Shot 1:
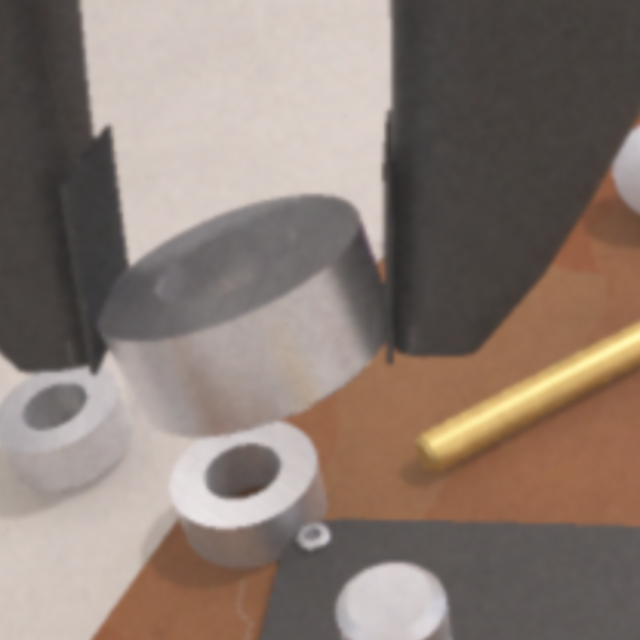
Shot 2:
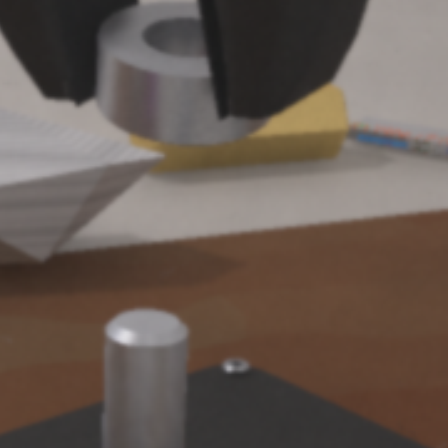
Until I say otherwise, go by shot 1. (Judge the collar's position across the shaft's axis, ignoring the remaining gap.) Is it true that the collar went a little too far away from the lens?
Yes

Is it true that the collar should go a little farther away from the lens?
No

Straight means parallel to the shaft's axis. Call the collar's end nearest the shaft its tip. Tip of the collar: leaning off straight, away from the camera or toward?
Toward

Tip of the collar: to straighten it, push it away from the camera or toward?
Away

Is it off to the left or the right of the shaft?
left

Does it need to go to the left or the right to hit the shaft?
right

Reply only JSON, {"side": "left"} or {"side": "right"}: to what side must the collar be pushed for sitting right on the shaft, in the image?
{"side": "right"}

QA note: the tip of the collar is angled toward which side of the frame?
Right

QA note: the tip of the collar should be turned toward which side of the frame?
Left
